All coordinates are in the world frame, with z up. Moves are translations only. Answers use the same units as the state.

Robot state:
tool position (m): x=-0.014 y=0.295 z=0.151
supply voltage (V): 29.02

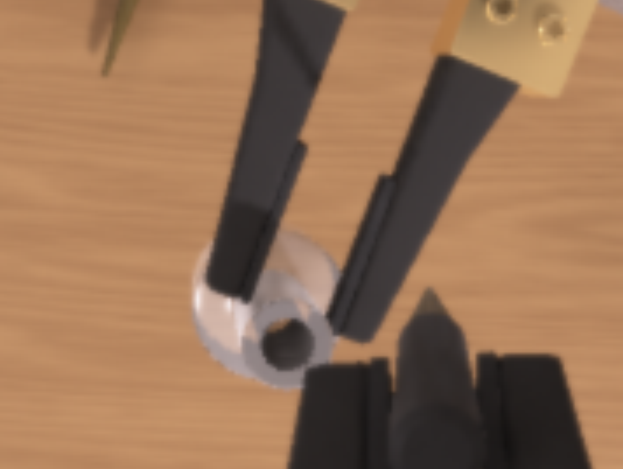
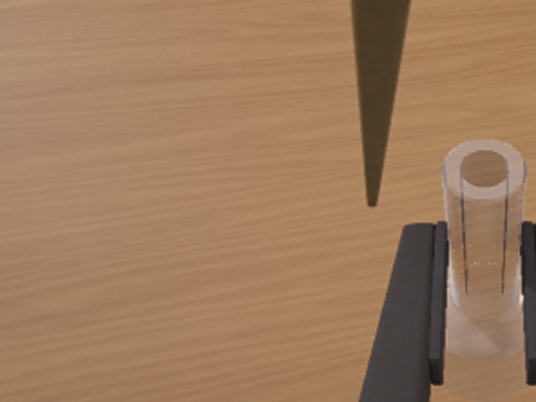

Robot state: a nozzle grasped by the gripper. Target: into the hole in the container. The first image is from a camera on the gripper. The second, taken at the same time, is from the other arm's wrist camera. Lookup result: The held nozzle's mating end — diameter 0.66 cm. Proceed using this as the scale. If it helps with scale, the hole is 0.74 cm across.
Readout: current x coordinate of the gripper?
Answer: -0.014
